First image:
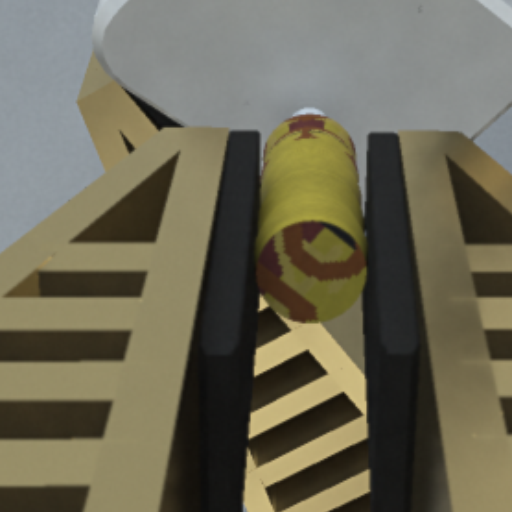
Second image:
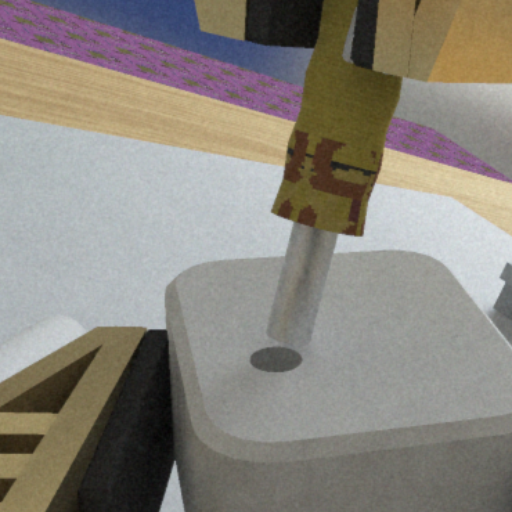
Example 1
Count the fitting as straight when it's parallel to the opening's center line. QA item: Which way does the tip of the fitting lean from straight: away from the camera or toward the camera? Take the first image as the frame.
The tip leans 20.8° away from the camera.

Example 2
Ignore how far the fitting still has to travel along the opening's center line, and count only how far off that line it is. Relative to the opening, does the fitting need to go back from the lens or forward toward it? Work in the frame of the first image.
Back from the lens, 1.4 mm.

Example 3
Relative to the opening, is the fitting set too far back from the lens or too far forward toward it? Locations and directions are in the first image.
Too far forward toward the lens, 1.4 mm.
